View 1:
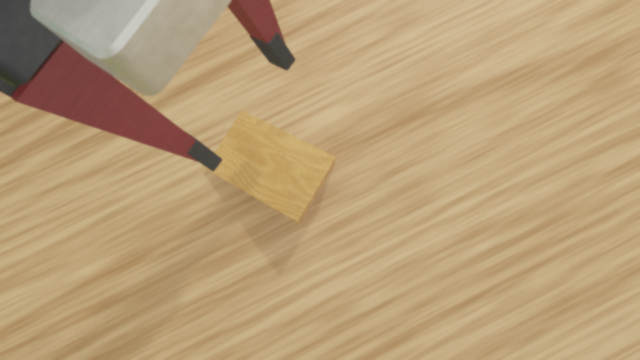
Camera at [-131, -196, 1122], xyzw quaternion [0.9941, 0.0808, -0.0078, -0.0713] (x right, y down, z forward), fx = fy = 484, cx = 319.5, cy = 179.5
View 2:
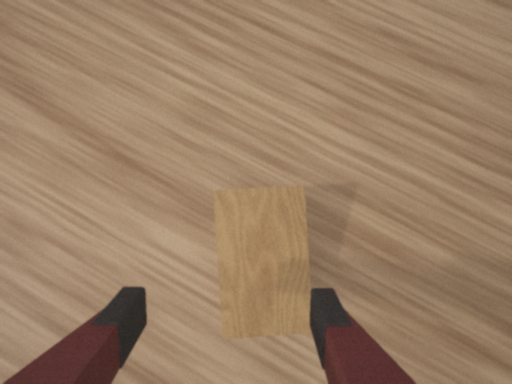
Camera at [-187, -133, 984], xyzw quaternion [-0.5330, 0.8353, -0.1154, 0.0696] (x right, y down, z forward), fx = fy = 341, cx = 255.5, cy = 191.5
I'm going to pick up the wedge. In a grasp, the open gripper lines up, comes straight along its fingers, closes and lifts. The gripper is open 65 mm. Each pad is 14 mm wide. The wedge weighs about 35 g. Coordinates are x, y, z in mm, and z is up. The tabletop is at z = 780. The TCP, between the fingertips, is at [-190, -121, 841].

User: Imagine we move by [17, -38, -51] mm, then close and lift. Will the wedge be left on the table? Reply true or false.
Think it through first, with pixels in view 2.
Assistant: Open fingertips: [227, 243] and [341, 243]
Their height above the table: 10 mm
Way in: a finger hits the wedge at [217, 262].
Answer: true
